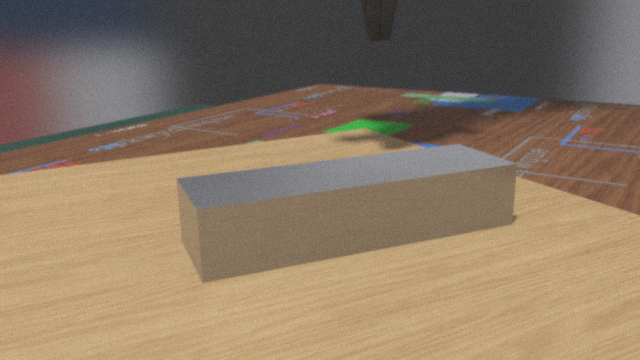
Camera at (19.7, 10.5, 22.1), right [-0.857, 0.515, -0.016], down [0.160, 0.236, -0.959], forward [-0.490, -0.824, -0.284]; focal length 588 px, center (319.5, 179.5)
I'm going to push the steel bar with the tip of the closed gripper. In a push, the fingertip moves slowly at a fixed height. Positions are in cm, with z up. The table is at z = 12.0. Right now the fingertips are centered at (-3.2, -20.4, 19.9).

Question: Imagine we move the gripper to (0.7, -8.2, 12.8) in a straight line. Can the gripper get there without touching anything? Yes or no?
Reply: No
